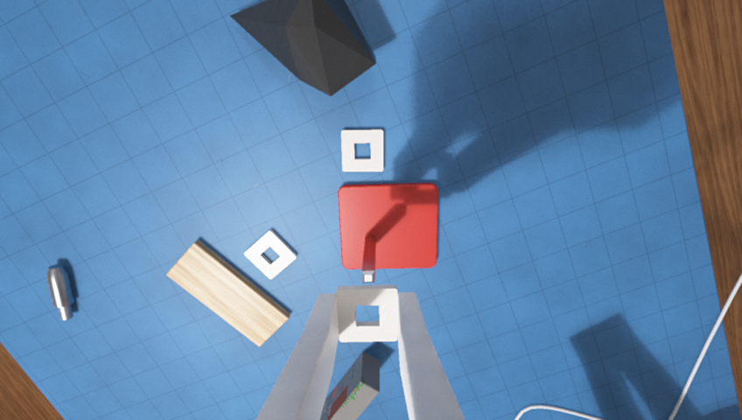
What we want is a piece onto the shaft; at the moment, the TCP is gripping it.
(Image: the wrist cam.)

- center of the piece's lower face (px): (367,311)
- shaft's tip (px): (368,278)
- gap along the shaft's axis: 37 mm
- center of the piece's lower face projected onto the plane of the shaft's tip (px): (369,276)
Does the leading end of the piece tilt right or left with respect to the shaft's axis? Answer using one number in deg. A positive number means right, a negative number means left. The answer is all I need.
-0.6
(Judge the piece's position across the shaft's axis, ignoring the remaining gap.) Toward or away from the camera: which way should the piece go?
Away from the camera
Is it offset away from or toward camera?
Toward
